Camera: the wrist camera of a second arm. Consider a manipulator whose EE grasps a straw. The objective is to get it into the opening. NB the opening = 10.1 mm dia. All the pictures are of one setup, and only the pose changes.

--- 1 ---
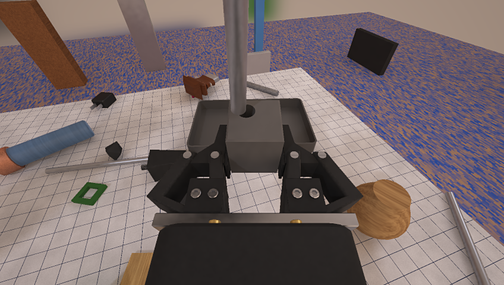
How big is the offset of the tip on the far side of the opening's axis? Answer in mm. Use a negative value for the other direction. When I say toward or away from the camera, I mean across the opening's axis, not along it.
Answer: 1.2
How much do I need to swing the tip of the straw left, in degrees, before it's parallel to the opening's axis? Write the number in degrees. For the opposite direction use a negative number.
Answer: -2
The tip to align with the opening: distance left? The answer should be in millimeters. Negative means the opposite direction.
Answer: -4.2
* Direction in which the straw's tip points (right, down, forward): [-0.04, 0.52, 0.85]

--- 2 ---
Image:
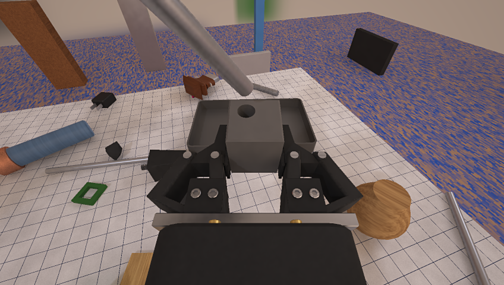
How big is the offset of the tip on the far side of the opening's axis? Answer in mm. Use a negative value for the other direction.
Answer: 2.1
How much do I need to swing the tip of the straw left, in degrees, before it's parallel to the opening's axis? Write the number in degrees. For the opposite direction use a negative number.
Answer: 28
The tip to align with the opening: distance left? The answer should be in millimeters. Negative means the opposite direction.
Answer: 0.3
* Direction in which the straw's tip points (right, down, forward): [0.46, 0.28, 0.84]

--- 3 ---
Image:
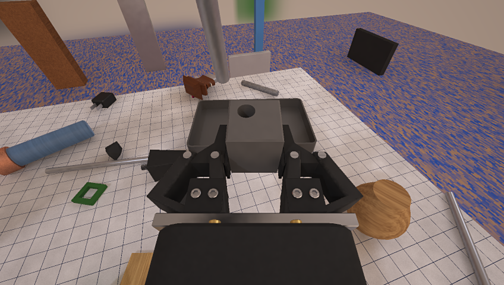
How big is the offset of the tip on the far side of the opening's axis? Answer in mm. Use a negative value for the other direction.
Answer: 27.5
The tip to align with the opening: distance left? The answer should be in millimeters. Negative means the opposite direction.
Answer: -11.6
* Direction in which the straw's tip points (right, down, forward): [-0.01, 0.32, 0.95]

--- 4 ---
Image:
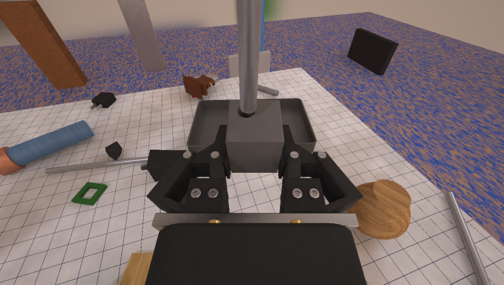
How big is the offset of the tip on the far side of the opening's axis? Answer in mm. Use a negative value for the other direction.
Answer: -4.1
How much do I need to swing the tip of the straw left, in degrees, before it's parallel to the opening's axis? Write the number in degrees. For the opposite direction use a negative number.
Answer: -1
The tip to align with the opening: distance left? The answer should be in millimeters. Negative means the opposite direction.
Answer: 1.2
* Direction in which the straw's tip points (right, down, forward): [-0.02, 0.60, 0.80]

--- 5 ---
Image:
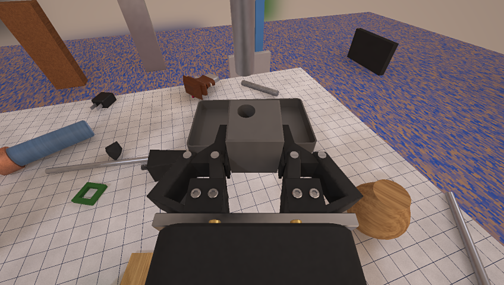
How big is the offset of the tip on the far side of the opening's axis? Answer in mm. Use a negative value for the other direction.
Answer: 0.0
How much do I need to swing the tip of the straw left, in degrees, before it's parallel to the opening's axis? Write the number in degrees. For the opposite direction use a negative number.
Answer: 0
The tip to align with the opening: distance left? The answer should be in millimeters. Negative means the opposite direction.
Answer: 0.0
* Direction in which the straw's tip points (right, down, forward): [0.00, 0.57, 0.82]

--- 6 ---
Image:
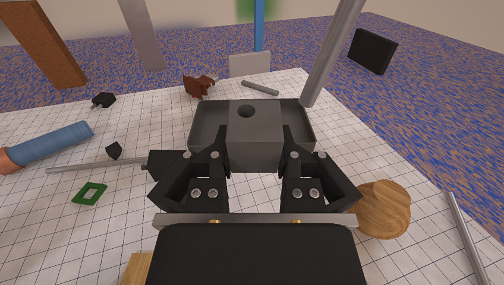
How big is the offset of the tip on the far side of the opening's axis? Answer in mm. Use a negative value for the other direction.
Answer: 6.4
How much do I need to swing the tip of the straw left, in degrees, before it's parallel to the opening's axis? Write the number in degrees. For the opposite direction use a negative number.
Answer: -8
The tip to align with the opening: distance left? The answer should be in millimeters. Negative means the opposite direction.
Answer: 31.3
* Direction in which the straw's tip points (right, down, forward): [-0.15, 0.63, 0.76]

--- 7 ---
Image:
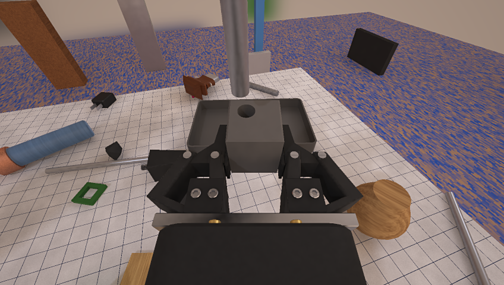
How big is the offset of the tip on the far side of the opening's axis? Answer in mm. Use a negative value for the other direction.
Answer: -4.4
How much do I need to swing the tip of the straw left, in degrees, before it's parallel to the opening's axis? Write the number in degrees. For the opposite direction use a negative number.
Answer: 1
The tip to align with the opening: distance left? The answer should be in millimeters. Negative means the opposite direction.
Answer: -2.5
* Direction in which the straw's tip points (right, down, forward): [0.01, 0.53, 0.85]

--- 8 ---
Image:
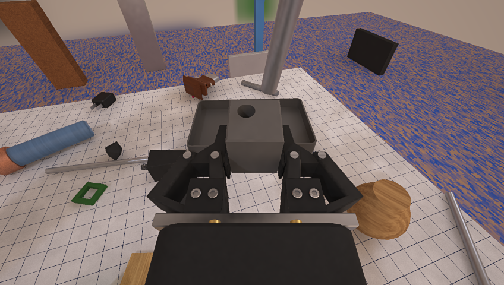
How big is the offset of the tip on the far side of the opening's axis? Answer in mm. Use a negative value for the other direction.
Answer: 6.5
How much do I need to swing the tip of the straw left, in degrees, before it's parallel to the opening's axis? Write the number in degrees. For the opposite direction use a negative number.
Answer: -7
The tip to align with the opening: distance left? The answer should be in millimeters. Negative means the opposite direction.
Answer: 11.6
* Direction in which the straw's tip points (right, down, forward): [-0.13, 0.53, 0.84]
